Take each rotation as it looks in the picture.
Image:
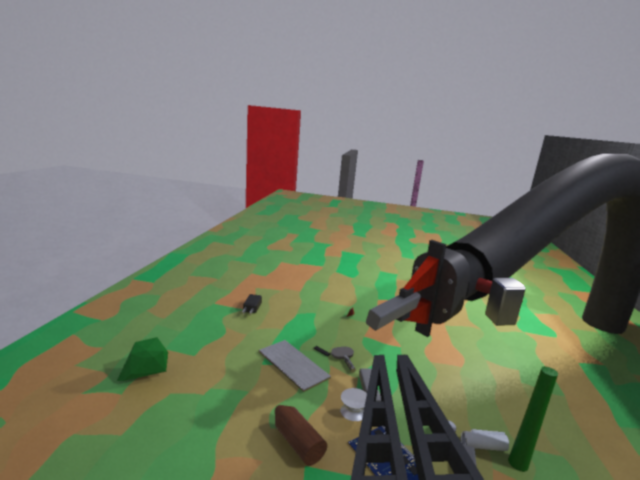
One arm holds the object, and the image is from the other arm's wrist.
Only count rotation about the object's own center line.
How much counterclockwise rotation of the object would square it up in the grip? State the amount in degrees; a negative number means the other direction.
11
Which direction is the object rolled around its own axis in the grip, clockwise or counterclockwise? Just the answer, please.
clockwise
